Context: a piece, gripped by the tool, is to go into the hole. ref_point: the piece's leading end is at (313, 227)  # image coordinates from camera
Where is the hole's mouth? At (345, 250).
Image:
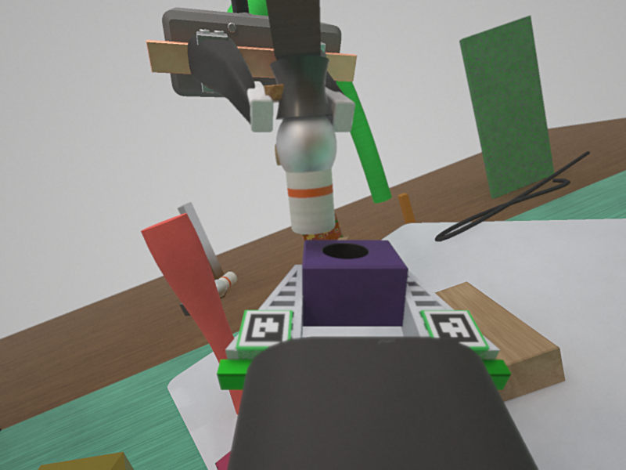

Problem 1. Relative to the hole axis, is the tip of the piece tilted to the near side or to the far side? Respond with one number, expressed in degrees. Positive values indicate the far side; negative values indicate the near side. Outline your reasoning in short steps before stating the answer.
If it were straight, the piece would be seen about 74° from end-on
It's seen about 74° from end-on
Its back end leans 74 - 74 = 0°
=> 0
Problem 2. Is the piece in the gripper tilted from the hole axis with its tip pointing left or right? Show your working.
Tip at (313, 227)
50 mm back along its center line: (302, 101)
If it were straight, that would be at (313, 100)
The difference has a component of 10.5 px left
At about 2.64 px/mm, that's 10.5 / 2.64 = 4.0 mm
Its back end leans asin(4.0 / 50) = 5° that way, so its tip points right
=> Right
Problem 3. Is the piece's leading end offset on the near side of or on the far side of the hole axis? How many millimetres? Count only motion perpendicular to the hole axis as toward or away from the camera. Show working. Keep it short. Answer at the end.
Tip at (313, 227), hole at (345, 250)
Gap along the axis ≈ 8.1 mm
Pushed straight in, it lands at (313, 245)
Its miss has a component of 4.0 px to the far side
Scale that way ≈ 0.8 px/mm
Offset = 4.0 / 0.8 = 5.0 mm
=> Far side, 5.0 mm
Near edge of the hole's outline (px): (346, 258)
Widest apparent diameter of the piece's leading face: 41 px
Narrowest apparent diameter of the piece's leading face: 12 px
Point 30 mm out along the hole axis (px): (347, 177)
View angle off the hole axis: 70 degrees
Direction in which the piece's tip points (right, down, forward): [0.08, 0.95, 0.30]
